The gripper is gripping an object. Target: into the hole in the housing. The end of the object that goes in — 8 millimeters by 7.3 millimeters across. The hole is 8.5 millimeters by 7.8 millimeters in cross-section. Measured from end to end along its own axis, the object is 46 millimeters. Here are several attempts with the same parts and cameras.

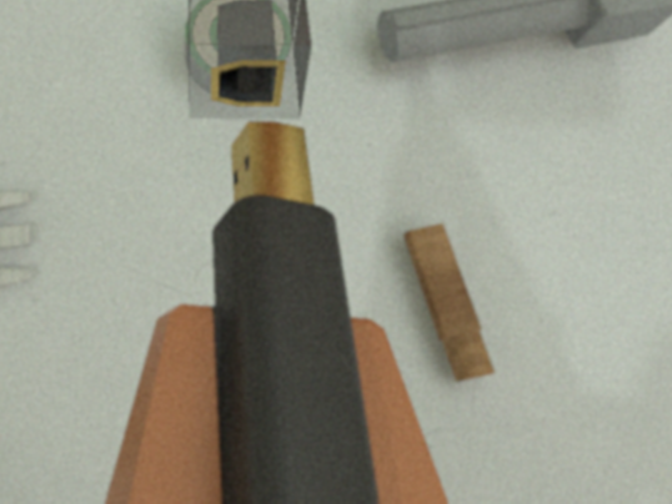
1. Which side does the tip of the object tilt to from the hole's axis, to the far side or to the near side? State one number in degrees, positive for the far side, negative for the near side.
1.8
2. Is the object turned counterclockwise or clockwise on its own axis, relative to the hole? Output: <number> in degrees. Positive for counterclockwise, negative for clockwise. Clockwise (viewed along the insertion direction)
-21.1
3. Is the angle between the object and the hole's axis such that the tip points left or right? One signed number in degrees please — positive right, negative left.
-1.3
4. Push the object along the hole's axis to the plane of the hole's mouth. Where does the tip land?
[261, 84]

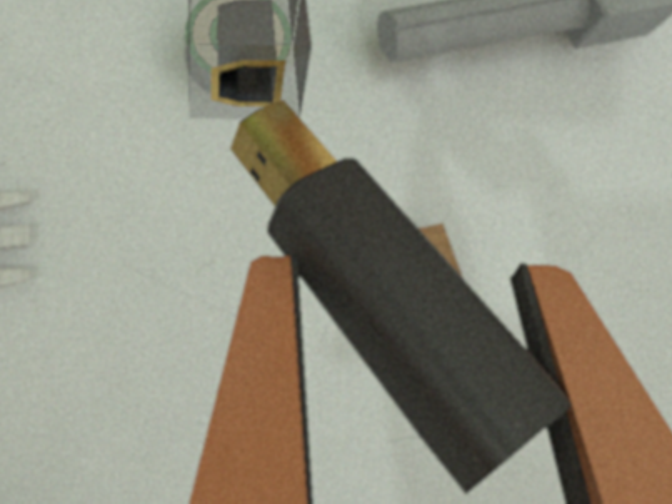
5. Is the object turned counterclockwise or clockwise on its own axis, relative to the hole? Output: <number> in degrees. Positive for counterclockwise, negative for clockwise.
-13.1
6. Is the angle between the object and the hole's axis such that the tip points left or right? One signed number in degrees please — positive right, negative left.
-32.8
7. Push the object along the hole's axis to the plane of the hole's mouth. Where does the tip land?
[253, 98]

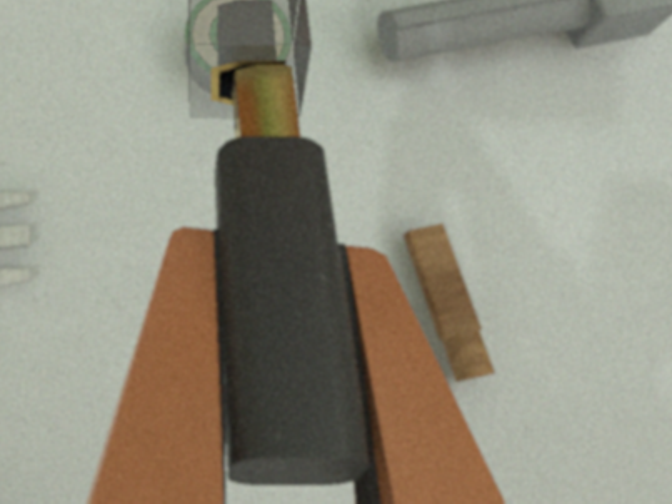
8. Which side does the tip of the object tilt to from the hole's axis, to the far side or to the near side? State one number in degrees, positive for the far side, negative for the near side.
-0.3
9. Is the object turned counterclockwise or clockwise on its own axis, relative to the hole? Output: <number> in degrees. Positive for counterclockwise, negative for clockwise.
-2.8
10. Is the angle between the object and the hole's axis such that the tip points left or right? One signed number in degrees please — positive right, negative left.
-1.2
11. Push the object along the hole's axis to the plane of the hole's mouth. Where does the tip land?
[260, 78]
